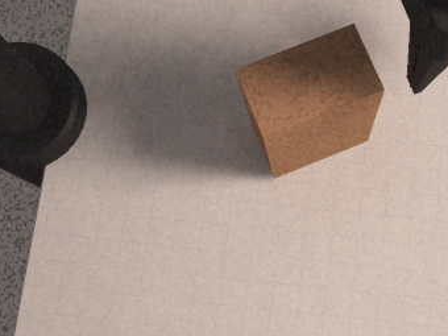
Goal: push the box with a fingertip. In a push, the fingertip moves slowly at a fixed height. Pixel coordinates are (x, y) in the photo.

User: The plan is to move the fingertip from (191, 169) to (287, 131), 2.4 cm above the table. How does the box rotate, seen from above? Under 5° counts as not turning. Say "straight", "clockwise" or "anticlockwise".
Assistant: straight

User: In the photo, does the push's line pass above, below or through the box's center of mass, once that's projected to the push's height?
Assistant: Through it

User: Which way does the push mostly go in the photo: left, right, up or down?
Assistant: right
